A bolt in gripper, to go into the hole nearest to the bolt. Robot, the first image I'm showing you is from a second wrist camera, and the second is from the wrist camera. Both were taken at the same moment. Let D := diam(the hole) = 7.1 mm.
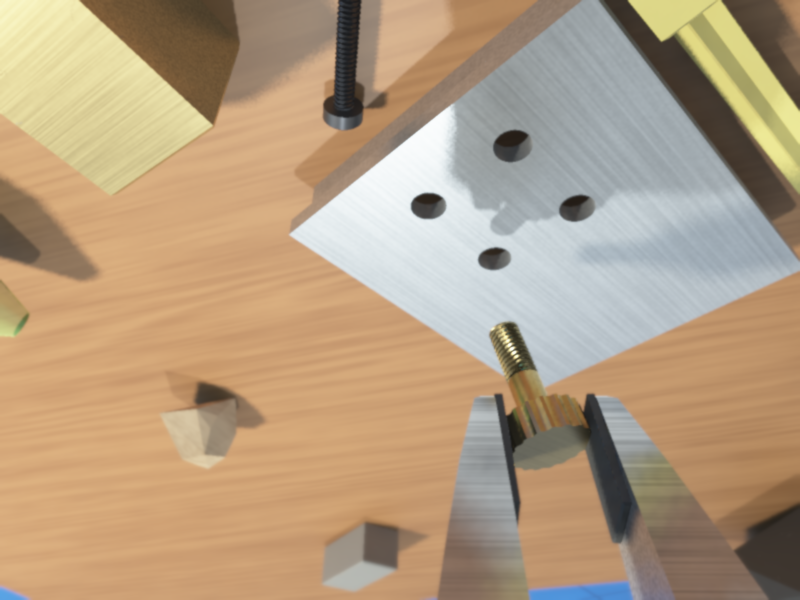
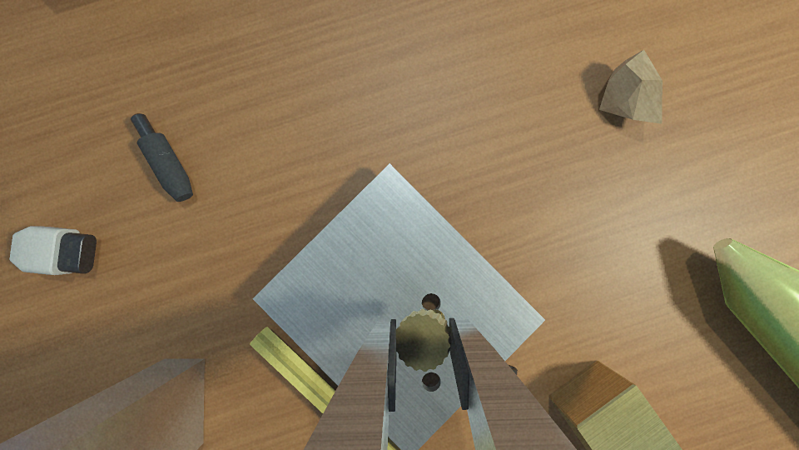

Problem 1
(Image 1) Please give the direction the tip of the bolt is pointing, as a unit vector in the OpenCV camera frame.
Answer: [-0.22, -0.73, 0.65]

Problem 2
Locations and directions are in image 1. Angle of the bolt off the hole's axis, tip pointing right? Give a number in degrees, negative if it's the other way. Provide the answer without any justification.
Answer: -13.0

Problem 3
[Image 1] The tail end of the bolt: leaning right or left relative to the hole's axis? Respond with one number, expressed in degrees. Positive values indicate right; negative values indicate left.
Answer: 13.0

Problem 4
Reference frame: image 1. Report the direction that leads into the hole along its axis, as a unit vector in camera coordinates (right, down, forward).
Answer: [0.01, -0.76, 0.65]

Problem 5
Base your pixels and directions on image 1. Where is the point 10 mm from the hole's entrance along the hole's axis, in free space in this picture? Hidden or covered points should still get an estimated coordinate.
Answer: (498, 294)

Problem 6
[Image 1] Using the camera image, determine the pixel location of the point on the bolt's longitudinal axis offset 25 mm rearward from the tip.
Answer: (550, 445)

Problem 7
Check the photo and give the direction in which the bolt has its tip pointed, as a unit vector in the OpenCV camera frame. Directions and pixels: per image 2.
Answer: [0.21, 0.01, 0.98]

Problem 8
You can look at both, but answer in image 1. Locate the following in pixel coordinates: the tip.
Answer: (503, 330)

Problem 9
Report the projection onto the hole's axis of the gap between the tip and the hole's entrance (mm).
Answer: 20.0 mm

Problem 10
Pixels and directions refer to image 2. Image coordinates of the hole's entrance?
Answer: (431, 303)

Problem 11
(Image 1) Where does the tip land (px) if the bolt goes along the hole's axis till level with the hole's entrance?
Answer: (495, 254)

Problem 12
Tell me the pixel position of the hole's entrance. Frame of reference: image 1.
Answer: (494, 259)

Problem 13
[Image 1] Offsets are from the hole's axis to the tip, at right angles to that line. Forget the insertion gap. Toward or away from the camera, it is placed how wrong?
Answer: Too much toward the camera

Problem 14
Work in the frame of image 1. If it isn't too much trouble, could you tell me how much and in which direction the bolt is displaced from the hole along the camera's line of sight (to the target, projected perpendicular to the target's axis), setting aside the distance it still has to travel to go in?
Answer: 1.2 mm toward the camera

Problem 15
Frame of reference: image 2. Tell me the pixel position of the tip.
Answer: (435, 318)

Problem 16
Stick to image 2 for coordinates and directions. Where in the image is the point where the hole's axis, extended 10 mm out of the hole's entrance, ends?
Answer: (433, 308)

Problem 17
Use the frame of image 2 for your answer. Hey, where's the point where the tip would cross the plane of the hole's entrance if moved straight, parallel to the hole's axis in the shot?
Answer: (431, 306)

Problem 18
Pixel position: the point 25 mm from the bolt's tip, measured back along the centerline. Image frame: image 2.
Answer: (421, 342)
